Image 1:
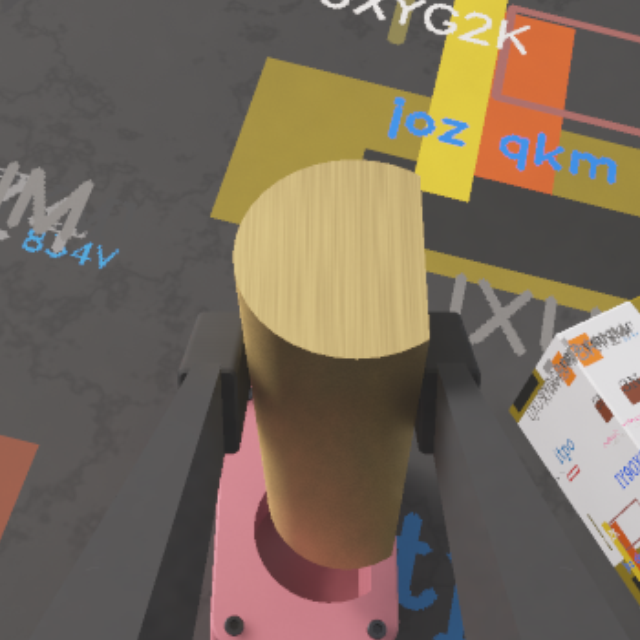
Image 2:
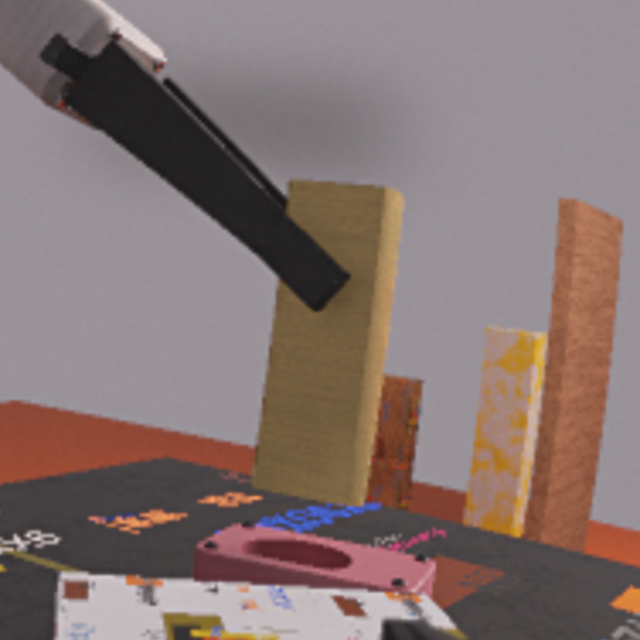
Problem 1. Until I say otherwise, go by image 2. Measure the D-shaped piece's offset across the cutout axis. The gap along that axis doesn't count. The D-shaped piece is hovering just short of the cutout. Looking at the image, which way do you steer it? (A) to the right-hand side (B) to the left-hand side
B

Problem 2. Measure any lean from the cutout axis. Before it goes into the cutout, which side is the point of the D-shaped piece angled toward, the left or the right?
It's angled toward the left.

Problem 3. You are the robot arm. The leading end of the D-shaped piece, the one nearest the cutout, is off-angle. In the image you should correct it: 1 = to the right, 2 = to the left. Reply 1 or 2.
1

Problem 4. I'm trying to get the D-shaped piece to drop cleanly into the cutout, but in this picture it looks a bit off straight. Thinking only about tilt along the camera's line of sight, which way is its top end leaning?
Away from the camera

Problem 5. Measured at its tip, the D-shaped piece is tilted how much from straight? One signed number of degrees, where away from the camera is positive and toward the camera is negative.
-6°

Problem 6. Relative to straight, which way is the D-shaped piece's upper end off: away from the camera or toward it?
Its upper end is off away from the camera.

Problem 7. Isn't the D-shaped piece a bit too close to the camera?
Yes

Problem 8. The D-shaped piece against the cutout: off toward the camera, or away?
toward the camera

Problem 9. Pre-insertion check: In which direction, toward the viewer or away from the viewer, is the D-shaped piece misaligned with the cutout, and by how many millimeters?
Toward the viewer, 2.4 mm
